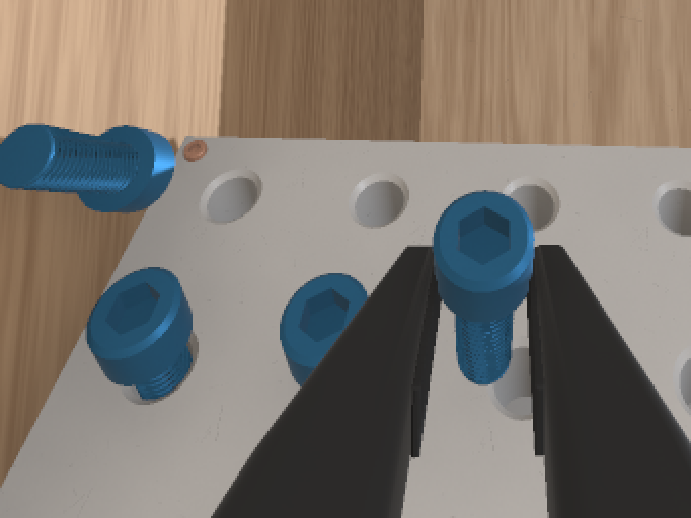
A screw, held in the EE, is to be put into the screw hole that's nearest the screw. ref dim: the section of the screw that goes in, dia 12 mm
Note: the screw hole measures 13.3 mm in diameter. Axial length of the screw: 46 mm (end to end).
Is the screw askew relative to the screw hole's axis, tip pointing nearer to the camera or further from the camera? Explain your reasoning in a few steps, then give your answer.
Tip at (484, 354)
30 mm back along its center line: (483, 281)
If it were straight, that would be at (476, 272)
The difference has a component of 8.8 px nearer to the camera
At about 5.21 px/mm, that's 8.8 / 5.21 = 1.7 mm
Its rear end leans asin(1.7 / 30) = 3° that way, so its tip points further from the camera
Answer: further

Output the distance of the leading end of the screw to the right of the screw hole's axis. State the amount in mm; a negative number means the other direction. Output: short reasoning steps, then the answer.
Tip at (484, 354), screw hole at (522, 376)
Gap along the axis ≈ 9.7 mm
Pushed straight in, it lands at (486, 378)
Its miss has a component of 36.6 px to the left
Scale that way ≈ 4.54 px/mm
Offset = 36.6 / 4.54 = 8.1 mm
Answer: -8.1

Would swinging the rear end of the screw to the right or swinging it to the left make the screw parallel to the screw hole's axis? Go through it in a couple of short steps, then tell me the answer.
Tip at (484, 354)
30 mm back along its center line: (483, 281)
If it were straight, that would be at (476, 272)
The difference has a component of 6.6 px to the right
At about 5.17 px/mm, that's 6.6 / 5.17 = 1.3 mm
Its rear end leans asin(1.3 / 30) = 2° that way, so its tip points to the left
Answer: left
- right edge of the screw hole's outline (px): (552, 372)
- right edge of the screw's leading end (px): (510, 352)
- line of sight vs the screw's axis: 23 degrees
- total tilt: 4 degrees
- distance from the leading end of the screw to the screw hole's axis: 8.1 mm
